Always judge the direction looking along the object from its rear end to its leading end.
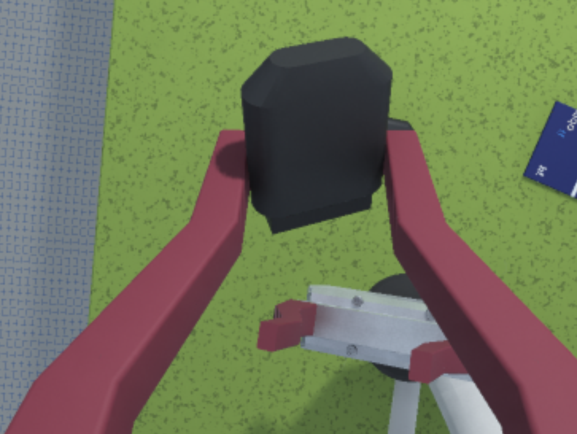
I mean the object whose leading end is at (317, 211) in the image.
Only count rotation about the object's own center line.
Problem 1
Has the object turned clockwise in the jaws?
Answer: No
